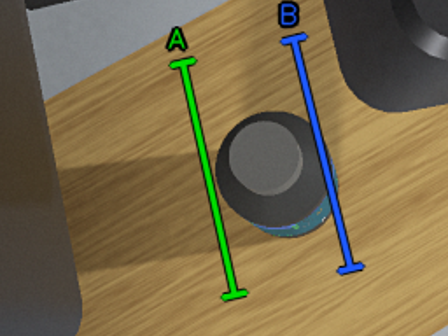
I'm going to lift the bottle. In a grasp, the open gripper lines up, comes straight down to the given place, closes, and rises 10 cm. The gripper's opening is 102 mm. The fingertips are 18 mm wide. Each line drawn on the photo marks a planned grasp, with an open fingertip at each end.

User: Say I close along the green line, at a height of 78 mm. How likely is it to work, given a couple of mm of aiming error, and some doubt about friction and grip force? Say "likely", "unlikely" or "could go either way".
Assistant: unlikely
